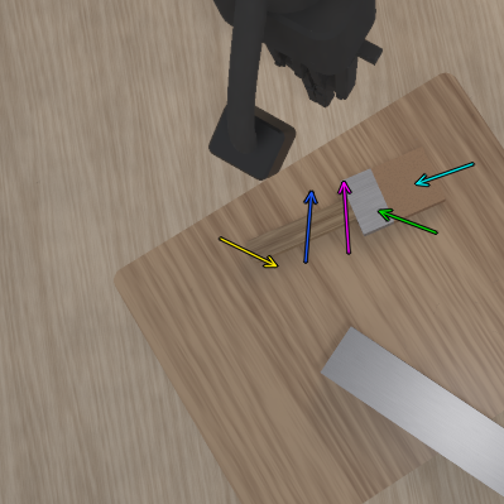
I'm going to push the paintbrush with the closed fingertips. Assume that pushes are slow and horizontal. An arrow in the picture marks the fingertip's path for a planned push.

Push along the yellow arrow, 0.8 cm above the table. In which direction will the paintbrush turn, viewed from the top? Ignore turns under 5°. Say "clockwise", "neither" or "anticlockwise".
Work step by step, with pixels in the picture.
The push goes from (220, 238) to (275, 265).
In the picture, it goes mostly right.
The center of mass is at (358, 206).
The push's line passes below the center of mass.
Pushing right, below the center of mass, turns it counterclockwise.
Answer: anticlockwise
